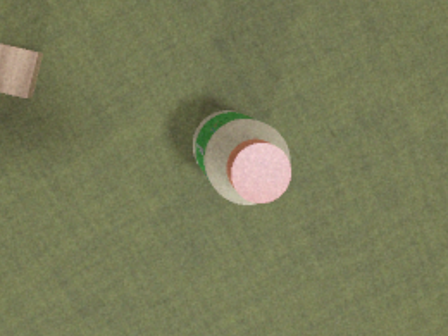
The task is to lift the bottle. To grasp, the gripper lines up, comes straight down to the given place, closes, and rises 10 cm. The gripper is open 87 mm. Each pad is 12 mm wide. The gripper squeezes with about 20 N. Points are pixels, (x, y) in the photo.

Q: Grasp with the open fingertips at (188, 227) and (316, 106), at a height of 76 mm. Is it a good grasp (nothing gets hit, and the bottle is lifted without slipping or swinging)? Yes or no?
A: Yes
